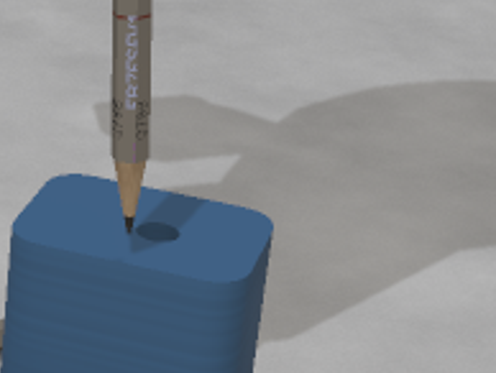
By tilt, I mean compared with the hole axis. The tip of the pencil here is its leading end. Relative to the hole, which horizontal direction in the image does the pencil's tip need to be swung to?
Left
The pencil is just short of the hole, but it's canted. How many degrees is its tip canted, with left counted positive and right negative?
-4.9°
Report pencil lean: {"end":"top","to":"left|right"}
{"end":"top","to":"left"}
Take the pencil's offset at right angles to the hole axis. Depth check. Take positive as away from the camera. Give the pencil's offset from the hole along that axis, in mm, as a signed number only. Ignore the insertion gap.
-12
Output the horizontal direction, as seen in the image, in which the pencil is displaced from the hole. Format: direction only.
left
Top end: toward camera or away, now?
away
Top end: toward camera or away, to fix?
toward
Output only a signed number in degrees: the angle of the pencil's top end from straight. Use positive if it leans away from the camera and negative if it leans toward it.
3.3
